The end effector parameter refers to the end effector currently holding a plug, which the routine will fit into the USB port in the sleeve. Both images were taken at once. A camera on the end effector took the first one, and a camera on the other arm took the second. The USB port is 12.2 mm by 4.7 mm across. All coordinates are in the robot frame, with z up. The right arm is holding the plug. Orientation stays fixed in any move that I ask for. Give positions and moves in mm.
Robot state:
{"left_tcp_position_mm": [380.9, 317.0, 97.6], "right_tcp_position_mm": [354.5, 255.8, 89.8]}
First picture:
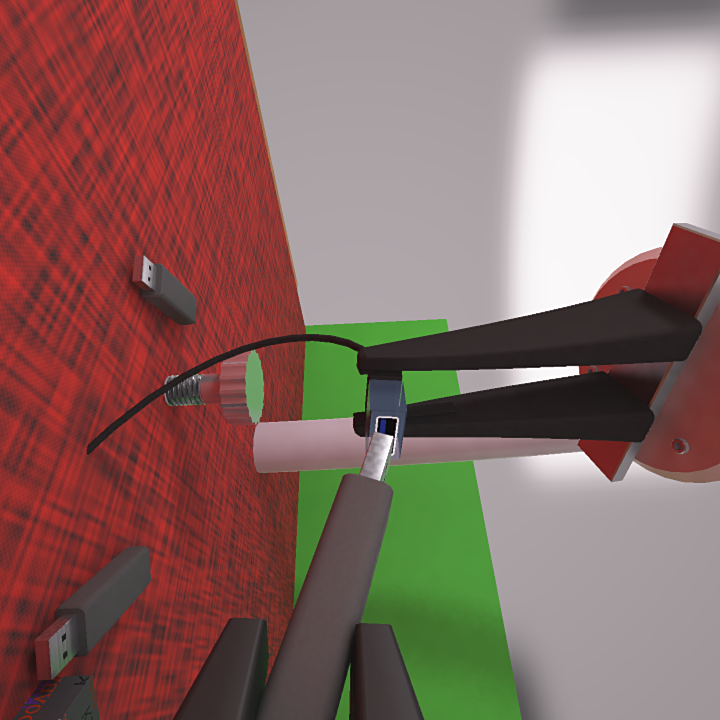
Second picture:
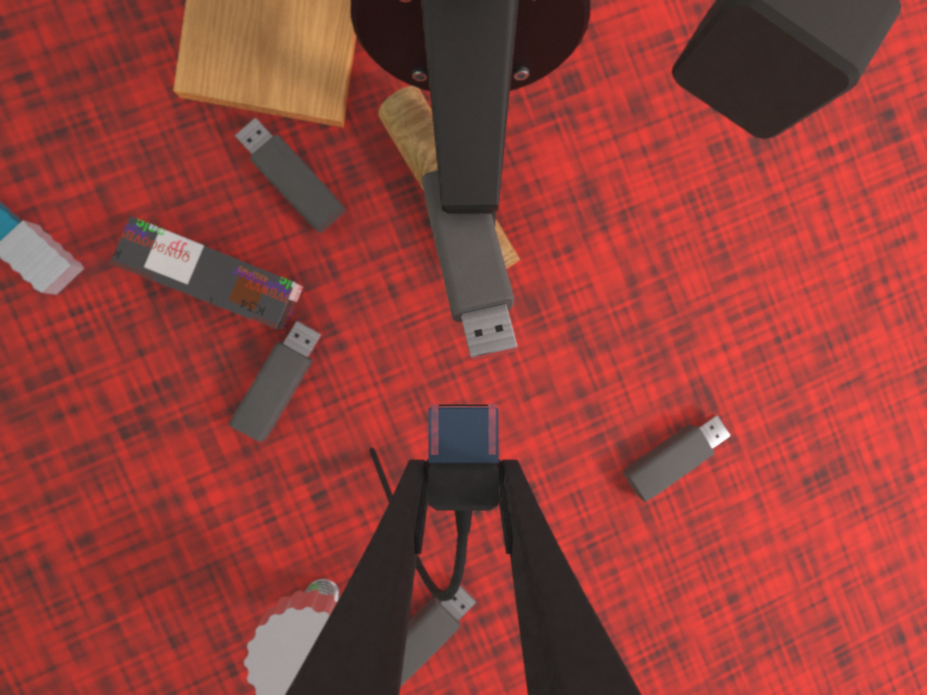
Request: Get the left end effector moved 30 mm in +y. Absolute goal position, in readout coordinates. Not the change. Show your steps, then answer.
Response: Now at [380.9, 317.0, 97.6]
Move by [0.0, 30.0, 0.0]
x: 380.9 + 0.0 = 380.9
y: 317.0 + 30.0 = 347.0
z: 97.6 + 0.0 = 97.6
=> [380.9, 347.0, 97.6]
